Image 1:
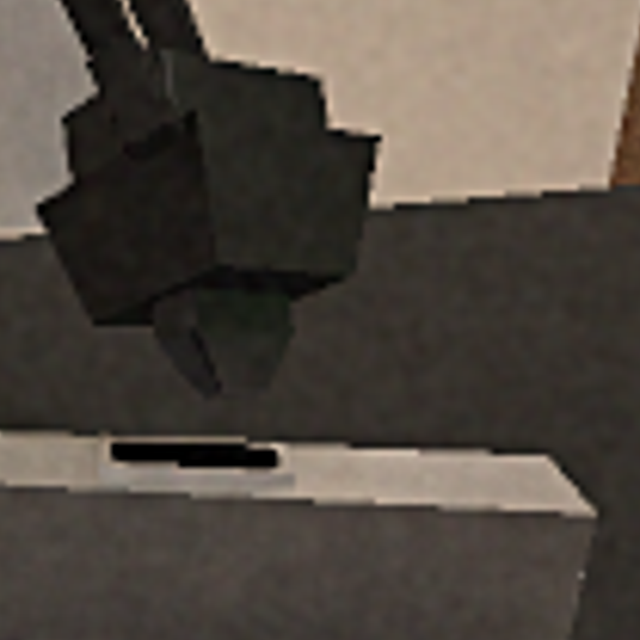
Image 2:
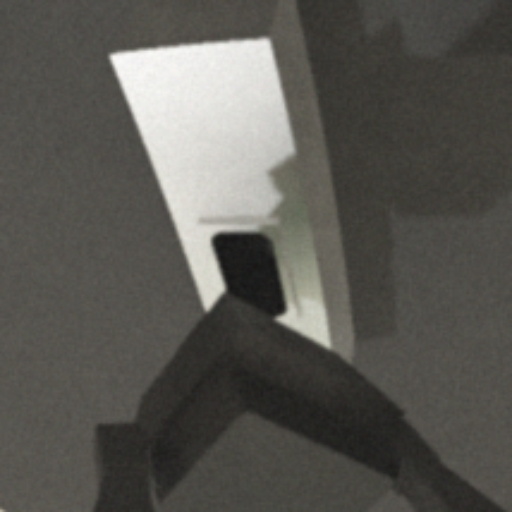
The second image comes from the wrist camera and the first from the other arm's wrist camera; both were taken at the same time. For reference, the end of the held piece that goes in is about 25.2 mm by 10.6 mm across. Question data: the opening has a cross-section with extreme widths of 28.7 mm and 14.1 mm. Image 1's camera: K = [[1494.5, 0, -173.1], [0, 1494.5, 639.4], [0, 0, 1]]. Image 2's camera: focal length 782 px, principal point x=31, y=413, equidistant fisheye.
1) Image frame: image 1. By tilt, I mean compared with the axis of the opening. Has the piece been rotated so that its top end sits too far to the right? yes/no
no
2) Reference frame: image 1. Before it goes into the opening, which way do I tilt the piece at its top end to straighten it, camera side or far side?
Camera side
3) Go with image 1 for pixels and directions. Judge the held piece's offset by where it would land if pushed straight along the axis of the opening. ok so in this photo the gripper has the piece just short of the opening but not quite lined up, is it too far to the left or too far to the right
too far to the right
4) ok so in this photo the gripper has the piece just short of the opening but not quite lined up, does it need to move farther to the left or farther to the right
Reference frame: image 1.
farther to the left
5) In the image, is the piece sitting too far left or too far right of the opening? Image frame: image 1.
Right
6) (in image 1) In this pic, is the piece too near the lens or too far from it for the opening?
Too near
